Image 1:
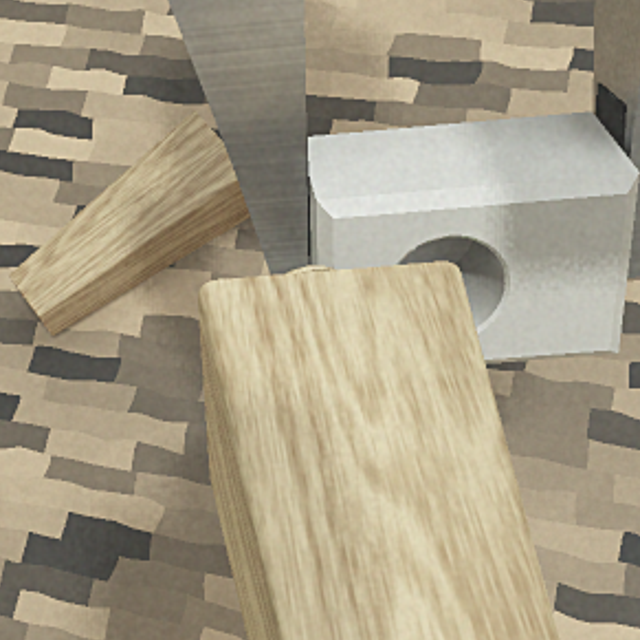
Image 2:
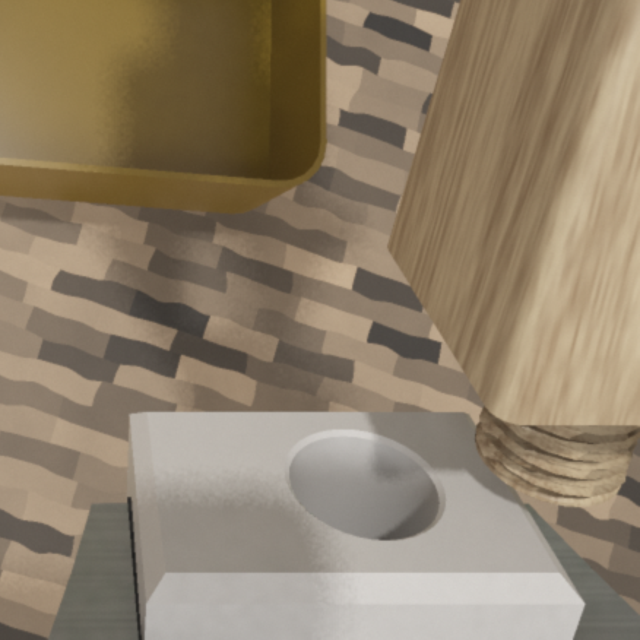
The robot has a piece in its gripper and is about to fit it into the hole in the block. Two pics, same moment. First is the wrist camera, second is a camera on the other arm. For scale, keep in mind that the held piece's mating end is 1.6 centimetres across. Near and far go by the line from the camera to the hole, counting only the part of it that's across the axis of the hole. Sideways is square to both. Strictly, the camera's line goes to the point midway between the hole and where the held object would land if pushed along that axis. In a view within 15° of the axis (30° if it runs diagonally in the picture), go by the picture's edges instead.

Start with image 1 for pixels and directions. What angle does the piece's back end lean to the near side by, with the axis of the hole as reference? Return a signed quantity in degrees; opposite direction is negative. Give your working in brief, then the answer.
If it were straight, the piece would be seen about 31° from end-on
It's seen about 30° from end-on
Its back end leans 31 - 30 = 1° to the near side, so its tip points to the far side
So: 1
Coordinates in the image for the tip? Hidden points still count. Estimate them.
(312, 311)
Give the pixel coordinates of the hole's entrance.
(447, 290)
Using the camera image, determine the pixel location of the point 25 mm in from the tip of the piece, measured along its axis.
(335, 403)
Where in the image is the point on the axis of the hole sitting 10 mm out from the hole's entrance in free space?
(462, 325)
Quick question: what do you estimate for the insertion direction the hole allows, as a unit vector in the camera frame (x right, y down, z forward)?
[0.02, -0.52, 0.85]
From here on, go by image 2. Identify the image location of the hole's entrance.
(363, 480)
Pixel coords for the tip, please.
(545, 459)
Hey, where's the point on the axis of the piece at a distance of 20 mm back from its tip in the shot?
(589, 316)
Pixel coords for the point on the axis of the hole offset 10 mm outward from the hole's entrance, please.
(375, 413)
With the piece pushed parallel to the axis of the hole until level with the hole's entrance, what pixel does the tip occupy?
(537, 484)
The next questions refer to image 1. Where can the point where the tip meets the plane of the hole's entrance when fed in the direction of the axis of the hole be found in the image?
(308, 298)
